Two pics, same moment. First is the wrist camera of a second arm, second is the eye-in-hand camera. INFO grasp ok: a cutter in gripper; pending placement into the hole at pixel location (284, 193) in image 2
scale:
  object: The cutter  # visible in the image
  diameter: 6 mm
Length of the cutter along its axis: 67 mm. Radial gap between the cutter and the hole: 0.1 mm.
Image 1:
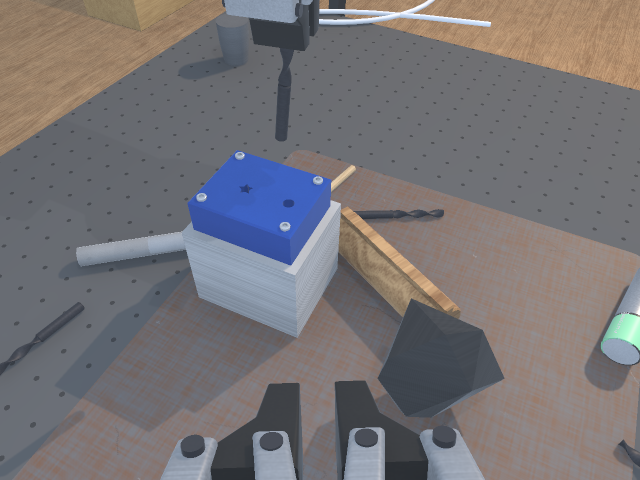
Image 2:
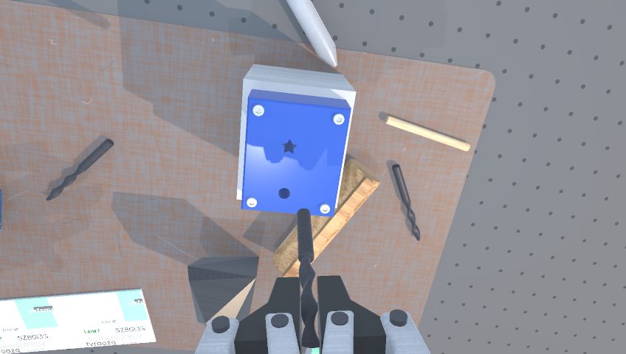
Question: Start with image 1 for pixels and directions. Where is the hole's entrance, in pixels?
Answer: (288, 203)
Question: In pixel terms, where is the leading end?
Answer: (281, 138)
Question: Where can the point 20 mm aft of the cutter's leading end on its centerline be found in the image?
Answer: (283, 103)
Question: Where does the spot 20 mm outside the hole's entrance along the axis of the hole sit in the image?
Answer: (287, 173)
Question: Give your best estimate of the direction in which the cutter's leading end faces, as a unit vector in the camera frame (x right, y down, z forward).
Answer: [-0.11, 0.65, 0.75]
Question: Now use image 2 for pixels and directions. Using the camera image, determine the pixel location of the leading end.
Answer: (303, 213)
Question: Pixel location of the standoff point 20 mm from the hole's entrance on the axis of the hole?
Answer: (283, 211)
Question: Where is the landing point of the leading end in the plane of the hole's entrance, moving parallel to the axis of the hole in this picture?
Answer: (301, 182)
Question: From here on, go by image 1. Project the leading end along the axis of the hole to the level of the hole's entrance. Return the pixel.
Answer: (283, 189)
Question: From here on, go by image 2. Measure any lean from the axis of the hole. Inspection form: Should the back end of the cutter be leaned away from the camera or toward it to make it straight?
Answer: The back end should be leaned 5.7° toward the camera.
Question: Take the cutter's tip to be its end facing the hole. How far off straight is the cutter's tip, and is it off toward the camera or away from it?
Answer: 5.7°, toward the camera
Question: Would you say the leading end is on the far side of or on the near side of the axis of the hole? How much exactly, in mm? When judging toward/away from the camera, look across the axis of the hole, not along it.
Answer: 6.3 mm to the near side
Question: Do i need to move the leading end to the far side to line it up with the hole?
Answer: Yes
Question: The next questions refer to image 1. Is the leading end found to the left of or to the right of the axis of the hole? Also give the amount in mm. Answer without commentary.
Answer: 2.2 mm left
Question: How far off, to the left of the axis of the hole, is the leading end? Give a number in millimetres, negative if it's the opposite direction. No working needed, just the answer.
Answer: +2.2
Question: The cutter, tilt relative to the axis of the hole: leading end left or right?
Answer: Left
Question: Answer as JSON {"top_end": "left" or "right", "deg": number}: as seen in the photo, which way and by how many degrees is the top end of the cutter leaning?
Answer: {"top_end": "right", "deg": 5.4}
